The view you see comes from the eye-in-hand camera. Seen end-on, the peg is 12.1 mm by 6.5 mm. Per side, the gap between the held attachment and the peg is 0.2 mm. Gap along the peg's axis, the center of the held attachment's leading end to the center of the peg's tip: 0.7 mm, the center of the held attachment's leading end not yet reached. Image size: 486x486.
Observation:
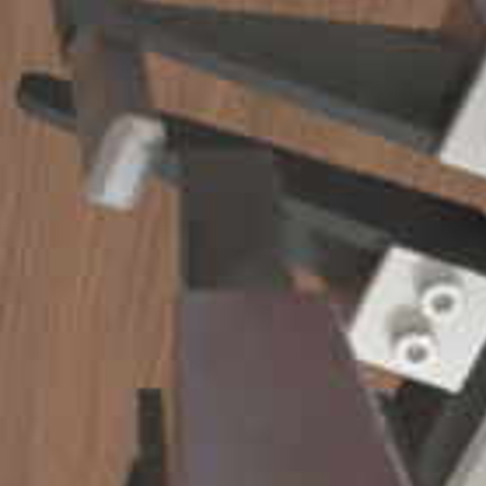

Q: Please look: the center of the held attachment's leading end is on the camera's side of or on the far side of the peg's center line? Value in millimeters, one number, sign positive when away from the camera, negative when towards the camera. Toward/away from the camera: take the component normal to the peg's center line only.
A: 7
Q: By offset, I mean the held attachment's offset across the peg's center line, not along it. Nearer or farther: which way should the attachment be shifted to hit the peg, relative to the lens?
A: Nearer
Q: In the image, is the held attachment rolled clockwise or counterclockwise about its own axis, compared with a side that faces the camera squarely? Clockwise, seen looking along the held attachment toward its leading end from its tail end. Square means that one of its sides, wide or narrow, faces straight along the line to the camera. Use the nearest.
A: Clockwise
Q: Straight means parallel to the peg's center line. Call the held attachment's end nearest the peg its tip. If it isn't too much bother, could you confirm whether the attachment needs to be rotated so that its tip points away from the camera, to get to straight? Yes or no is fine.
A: No
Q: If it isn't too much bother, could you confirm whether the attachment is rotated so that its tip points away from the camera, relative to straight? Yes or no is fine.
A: Yes
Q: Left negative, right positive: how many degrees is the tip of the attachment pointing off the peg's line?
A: 4°
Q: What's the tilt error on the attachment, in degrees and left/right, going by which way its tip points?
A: 4° right
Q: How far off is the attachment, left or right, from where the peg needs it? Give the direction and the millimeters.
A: 10 mm right
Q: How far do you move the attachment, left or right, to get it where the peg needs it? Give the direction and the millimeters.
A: 10 mm left
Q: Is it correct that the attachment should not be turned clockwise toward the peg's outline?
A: No
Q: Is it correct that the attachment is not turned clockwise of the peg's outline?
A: Yes
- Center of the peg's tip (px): [125, 170]
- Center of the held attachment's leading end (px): [224, 210]
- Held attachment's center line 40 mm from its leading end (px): [264, 453]
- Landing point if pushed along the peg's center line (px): [223, 206]
